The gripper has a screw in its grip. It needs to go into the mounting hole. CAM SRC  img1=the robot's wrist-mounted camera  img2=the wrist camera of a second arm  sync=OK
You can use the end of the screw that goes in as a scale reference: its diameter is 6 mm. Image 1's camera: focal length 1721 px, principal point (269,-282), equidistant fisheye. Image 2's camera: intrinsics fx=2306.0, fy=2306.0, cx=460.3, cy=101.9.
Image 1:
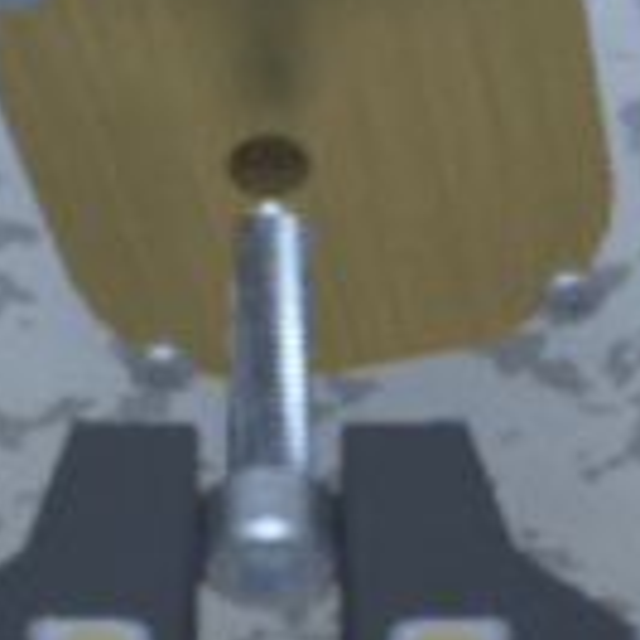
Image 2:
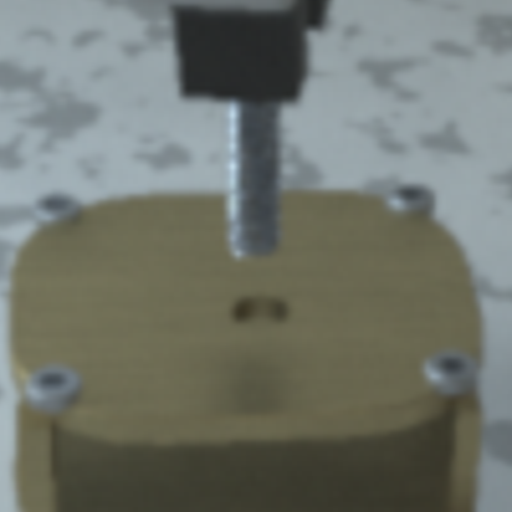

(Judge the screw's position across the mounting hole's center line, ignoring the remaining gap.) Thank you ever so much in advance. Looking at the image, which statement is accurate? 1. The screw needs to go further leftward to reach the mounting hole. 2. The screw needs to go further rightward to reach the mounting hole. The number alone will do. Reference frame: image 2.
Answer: 2
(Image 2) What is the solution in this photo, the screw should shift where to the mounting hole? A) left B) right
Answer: B
